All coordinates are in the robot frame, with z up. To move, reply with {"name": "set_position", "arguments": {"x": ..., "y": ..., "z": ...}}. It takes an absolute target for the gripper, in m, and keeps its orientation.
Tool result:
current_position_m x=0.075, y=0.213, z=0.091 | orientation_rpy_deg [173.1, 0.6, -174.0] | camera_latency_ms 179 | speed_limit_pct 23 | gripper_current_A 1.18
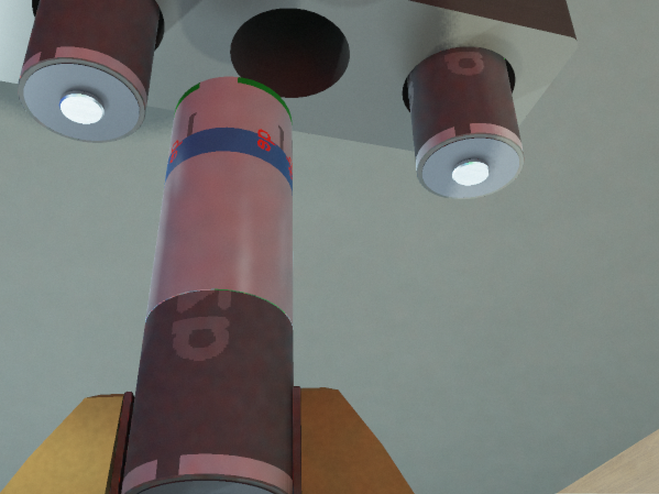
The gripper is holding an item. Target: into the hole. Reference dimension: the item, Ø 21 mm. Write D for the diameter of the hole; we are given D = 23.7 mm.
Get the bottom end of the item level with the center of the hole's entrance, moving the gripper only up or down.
{"name": "set_position", "arguments": {"x": 0.075, "y": 0.213, "z": 0.071}}

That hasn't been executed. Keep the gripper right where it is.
{"name": "set_position", "arguments": {"x": 0.075, "y": 0.213, "z": 0.091}}
